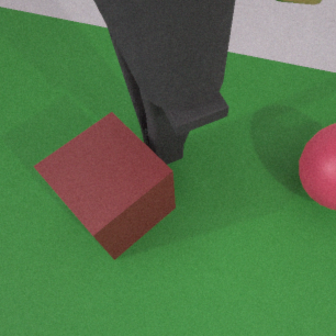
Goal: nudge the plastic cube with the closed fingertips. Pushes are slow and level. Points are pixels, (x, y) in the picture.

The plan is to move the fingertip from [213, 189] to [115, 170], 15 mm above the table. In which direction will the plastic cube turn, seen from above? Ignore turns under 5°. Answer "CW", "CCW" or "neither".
CCW

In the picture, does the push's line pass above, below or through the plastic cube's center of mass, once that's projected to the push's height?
Above it

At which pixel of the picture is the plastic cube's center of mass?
[113, 189]

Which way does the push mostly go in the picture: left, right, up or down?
left
